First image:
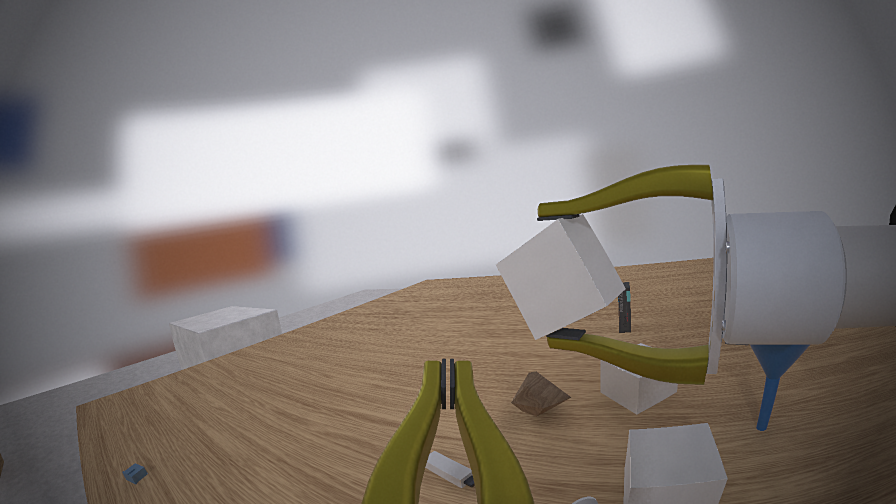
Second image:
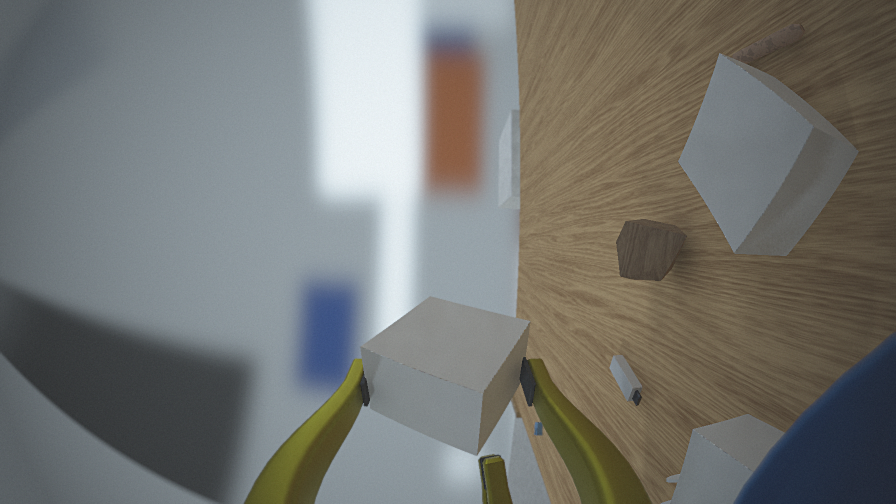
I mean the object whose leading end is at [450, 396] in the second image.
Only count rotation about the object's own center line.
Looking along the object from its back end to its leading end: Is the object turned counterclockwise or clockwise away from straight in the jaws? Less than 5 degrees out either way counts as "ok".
clockwise
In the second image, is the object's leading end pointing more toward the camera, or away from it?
away
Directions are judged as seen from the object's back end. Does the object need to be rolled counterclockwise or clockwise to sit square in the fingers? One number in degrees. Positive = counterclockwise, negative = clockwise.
29.1
